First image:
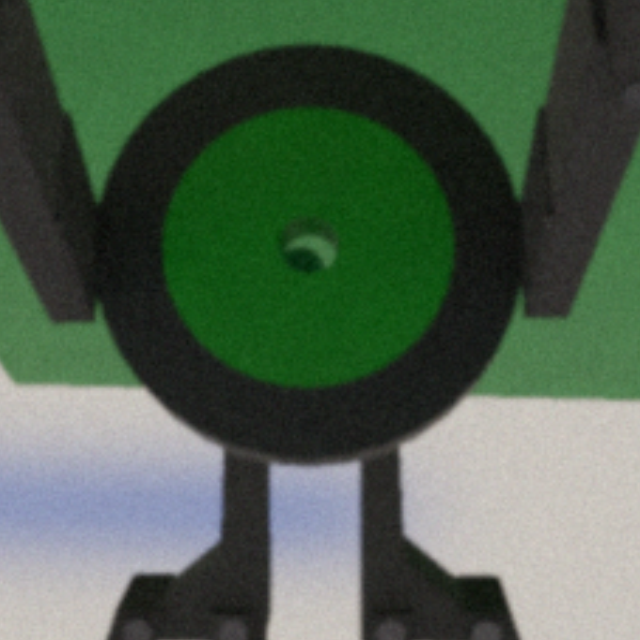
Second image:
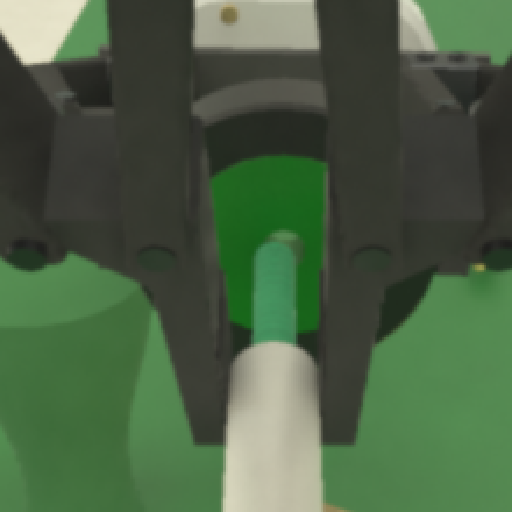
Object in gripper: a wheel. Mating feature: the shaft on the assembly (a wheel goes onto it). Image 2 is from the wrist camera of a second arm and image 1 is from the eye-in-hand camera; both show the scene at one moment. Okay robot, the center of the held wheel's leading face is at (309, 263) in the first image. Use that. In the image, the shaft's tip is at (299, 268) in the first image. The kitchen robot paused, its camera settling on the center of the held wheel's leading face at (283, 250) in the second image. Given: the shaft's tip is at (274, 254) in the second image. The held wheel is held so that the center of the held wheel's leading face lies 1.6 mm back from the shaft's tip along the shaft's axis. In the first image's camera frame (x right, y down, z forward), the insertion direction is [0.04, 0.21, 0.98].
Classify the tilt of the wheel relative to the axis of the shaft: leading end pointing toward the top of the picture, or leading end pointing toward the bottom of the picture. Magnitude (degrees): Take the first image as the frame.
0.7° down
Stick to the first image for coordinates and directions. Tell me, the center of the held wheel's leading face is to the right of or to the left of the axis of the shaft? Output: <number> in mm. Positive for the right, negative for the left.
2
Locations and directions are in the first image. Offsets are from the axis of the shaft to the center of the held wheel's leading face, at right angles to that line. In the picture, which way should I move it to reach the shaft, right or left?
left
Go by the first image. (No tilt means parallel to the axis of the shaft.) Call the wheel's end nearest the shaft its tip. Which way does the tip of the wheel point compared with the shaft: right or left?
Left
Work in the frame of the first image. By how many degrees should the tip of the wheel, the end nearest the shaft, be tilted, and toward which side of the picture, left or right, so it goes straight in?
1.6° to the right
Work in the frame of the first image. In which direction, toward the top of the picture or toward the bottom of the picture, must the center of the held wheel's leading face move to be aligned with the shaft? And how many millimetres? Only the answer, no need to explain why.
0 mm
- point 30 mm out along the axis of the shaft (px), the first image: (283, 204)
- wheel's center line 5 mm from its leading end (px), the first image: (309, 253)
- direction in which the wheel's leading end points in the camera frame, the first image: [0.01, 0.22, 0.97]
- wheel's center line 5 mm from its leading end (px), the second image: (284, 235)
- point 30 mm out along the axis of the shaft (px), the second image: (275, 167)
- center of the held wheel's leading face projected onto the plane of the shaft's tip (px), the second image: (283, 255)
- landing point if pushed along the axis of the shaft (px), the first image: (310, 266)
